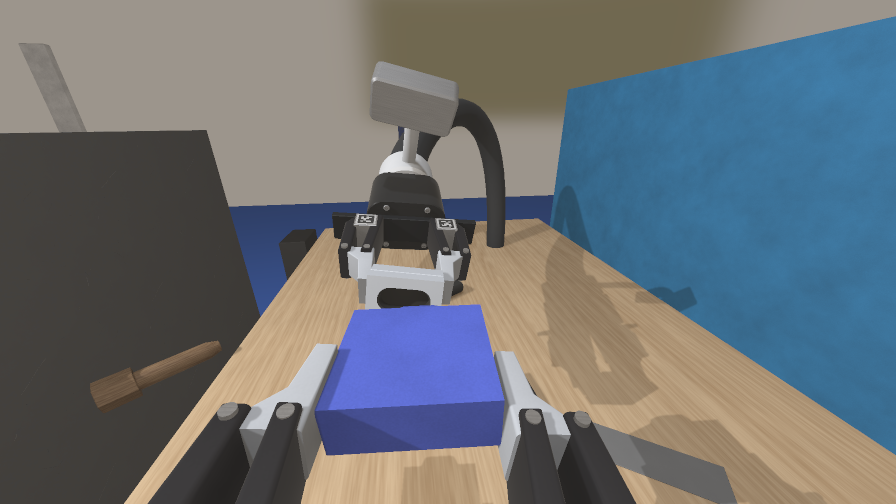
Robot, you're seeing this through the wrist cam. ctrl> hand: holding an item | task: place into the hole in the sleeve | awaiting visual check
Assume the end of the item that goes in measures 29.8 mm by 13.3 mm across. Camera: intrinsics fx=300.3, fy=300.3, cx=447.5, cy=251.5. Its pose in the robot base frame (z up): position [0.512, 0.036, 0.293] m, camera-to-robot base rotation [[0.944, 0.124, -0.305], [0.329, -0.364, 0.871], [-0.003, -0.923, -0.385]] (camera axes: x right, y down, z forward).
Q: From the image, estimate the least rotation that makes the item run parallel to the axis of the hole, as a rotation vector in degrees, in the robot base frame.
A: [-9, -4, 1]
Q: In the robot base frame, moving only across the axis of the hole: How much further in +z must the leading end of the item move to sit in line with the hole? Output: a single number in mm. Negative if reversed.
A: -5.1
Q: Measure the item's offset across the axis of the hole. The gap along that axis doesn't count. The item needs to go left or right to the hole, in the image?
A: Left
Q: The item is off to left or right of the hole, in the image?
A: Right
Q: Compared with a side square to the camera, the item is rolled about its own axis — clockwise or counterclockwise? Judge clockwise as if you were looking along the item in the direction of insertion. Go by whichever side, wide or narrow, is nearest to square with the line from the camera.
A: Counterclockwise
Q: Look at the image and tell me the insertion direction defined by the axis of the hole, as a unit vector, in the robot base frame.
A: [-0.38, 0.91, -0.14]
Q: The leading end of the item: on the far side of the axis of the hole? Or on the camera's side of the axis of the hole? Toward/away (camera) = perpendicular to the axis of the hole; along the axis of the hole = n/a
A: Camera's side
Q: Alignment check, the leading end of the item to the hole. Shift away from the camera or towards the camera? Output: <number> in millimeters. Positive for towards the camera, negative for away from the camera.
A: -6.9
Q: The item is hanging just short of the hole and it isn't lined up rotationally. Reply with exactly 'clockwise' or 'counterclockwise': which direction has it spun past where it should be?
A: counterclockwise
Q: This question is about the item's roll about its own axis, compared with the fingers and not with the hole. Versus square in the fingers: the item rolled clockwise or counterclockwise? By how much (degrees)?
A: 7° counterclockwise
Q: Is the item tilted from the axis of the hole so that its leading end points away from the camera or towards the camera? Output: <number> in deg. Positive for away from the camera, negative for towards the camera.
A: -10
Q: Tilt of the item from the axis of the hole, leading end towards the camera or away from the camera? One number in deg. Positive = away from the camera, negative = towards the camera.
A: -10
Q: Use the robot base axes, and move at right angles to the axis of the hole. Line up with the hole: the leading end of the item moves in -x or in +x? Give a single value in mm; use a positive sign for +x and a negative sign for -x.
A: -9.5
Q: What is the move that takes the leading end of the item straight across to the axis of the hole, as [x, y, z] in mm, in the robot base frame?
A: [-9.5, -4.8, -5.1]
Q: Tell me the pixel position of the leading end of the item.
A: [419, 314]
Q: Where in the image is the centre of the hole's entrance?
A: [404, 301]
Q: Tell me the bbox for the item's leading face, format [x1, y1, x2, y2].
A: [395, 305, 444, 324]
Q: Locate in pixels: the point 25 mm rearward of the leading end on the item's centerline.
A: [417, 350]
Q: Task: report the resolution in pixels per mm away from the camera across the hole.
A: 1.5
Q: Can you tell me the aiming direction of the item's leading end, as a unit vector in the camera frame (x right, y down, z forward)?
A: [-0.05, -0.41, 0.91]
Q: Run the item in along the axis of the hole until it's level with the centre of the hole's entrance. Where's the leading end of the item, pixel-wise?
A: [421, 292]
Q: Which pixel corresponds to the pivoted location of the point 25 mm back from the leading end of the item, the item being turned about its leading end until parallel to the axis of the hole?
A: [418, 341]
